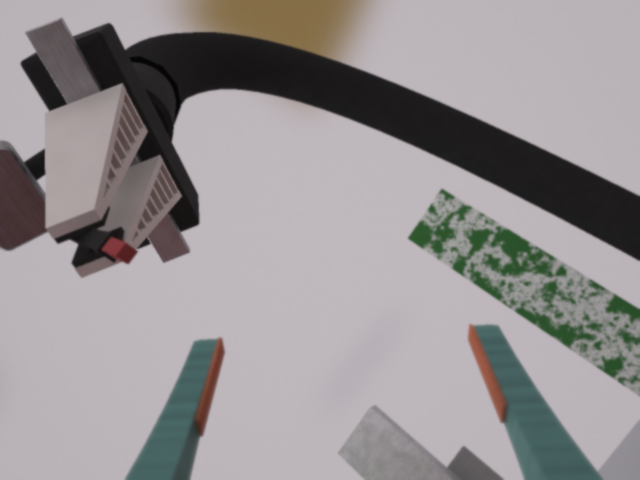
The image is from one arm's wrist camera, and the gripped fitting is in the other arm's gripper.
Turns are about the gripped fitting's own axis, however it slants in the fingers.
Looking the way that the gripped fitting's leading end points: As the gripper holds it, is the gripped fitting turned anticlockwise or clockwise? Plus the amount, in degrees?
20 degrees clockwise
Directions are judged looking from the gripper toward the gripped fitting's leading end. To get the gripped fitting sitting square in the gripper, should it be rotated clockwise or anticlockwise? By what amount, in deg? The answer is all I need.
20 degrees anticlockwise
